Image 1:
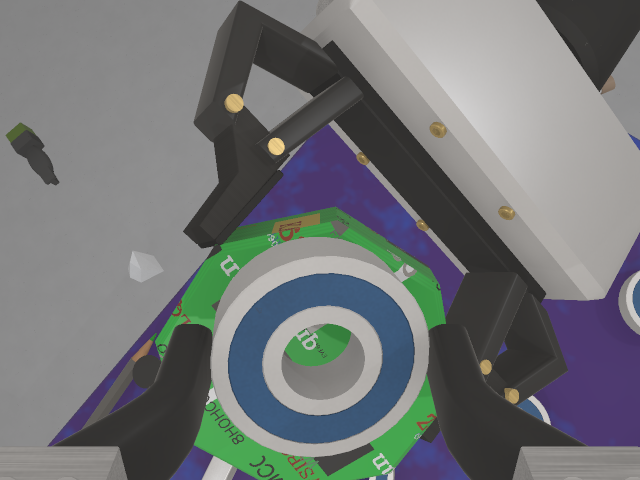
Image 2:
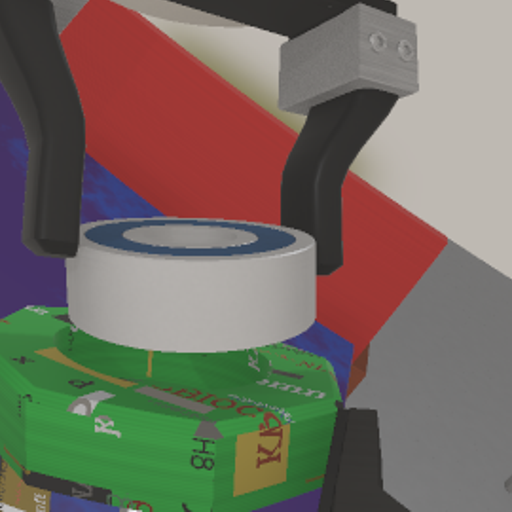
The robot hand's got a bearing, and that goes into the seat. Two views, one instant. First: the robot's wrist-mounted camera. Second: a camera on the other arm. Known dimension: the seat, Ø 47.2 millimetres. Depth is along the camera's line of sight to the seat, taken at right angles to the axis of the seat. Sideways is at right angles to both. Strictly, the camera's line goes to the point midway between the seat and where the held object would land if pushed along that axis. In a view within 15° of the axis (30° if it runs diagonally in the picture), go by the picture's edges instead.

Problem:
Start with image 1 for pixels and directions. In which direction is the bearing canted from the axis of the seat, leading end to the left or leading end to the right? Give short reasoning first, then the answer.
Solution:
Leading end at (314, 332)
10 mm back along its center line: (320, 352)
If it were straight, that would be at (313, 352)
The difference has a component of 6.5 px to the right
At about 4.64 px/mm, that's 6.5 / 4.64 = 1.4 mm
Its rear end leans asin(1.4 / 10) = 8° that way, so its leading end points to the left
So: left
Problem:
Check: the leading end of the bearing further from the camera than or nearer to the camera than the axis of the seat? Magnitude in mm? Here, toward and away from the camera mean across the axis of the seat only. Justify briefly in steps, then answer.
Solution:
Image 1: leading end at (314, 332), seat at (305, 371)
Image 2: leading end at (191, 312), seat at (162, 351)
Let g be the gap along the axis, d the offset away from image 1's camera, and s the offset to the right in image 1
s ≈ 1.9 mm
In image 1 it looks -9.0 mm out along the axis: 0.49 g + 0.87 d - 0.01 s = -9.0
In image 2 it looks 8.1 mm out along the axis: 0.96 g + 0.26 d - 0.1 s = 8.1
Solving: g = 13.5 mm, d = -17.9 mm
So: nearer, 17.9 mm
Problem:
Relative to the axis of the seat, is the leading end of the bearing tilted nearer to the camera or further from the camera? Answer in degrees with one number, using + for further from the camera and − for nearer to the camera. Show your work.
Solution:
Leading end at (314, 332)
10 mm back along its center line: (320, 352)
If it were straight, that would be at (313, 352)
The difference has a component of 0.3 px nearer to the camera
At about 4.2 px/mm, that's 0.3 / 4.2 = 0.1 mm
Its rear end leans asin(0.1 / 10) = 1° that way, so its leading end points further from the camera
So: 1
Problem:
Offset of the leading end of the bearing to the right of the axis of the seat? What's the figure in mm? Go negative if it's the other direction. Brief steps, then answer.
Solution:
Leading end at (314, 332), seat at (305, 371)
Gap along the axis ≈ 13.4 mm
Pushed straight in, it lands at (314, 309)
Its miss has a component of 7.3 px to the right
Scale that way ≈ 3.83 px/mm
Offset = 7.3 / 3.83 = 1.9 mm
So: 1.9
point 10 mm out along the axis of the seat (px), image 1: (304, 392)
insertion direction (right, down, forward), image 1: [0.00, -0.27, 0.96]
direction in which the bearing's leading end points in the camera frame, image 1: [-0.14, -0.27, 0.95]
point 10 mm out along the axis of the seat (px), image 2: (166, 306)
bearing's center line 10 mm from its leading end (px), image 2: (190, 259)
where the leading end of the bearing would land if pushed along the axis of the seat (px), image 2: (186, 379)
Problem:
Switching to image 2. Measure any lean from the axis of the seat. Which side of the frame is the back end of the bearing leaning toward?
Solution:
Left
